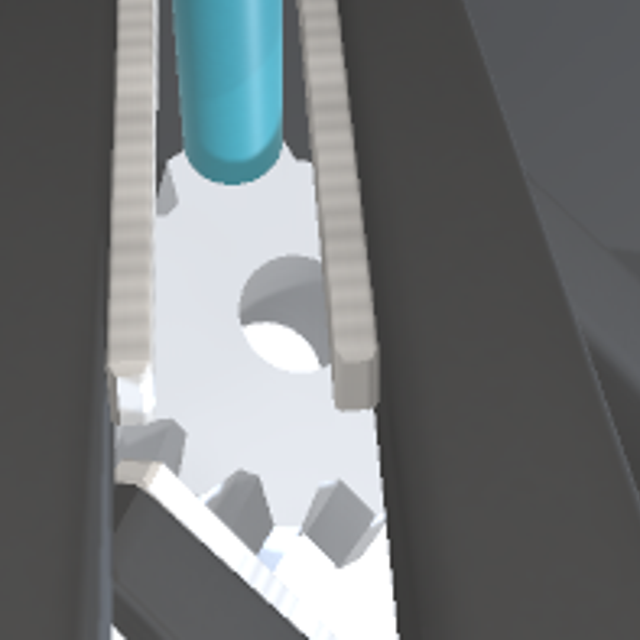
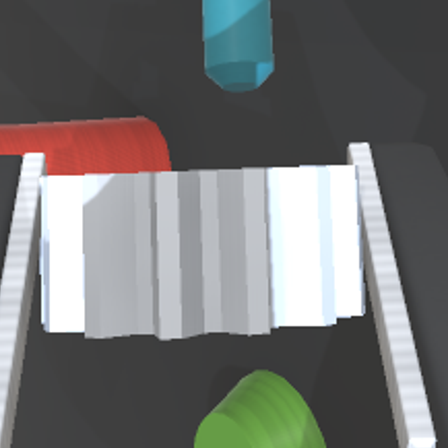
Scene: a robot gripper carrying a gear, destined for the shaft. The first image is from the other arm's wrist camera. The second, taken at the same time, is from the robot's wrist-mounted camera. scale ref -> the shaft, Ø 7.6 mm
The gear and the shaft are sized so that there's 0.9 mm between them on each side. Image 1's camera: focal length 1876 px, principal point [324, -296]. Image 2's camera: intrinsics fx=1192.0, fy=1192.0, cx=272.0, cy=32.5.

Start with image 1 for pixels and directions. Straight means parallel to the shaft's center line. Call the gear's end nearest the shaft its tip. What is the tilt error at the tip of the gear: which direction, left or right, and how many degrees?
Right, 10°
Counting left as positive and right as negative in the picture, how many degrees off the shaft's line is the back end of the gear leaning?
10°
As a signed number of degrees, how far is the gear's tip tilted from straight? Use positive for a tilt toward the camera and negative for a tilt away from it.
+5°
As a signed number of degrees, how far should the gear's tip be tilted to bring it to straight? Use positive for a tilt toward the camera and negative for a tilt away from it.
-5°
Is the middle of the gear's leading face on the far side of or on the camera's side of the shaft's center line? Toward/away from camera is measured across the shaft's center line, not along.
camera's side
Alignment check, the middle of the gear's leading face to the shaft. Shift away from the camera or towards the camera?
away
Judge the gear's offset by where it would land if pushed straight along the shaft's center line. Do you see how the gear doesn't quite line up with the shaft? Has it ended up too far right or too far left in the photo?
It's ended up too far right.
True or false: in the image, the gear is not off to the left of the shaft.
True
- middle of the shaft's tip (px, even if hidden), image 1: [233, 152]
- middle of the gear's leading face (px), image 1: [297, 312]
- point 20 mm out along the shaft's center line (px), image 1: [239, 276]
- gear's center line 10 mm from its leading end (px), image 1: [276, 358]
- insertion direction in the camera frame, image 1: [0.01, -0.69, -0.72]
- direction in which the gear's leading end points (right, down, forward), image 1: [0.19, -0.62, -0.76]
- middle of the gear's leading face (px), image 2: [199, 170]
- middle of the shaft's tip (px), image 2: [240, 87]
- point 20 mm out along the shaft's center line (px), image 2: [249, 270]
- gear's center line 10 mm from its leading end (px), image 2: [203, 271]
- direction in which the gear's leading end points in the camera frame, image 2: [-0.04, -0.99, 0.12]
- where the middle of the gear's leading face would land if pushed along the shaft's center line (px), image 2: [196, 68]
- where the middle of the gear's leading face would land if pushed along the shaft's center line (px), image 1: [298, 245]
